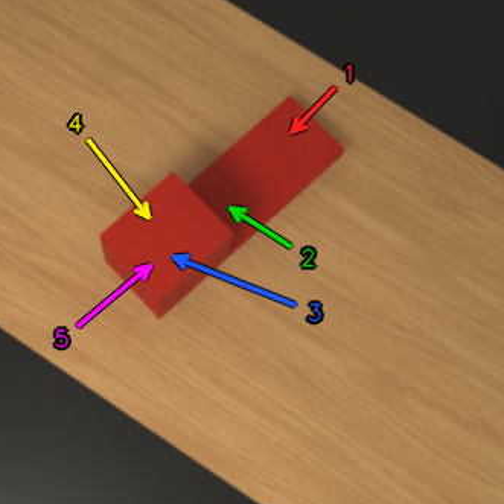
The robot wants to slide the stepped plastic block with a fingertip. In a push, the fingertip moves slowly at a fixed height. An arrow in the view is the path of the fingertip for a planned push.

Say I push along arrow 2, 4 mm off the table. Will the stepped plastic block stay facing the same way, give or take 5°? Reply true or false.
false

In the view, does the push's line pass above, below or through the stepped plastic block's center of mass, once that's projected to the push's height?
Above it

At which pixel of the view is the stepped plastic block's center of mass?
(189, 230)

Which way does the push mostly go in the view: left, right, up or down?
left

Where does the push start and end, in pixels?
From (289, 246) to (231, 208)
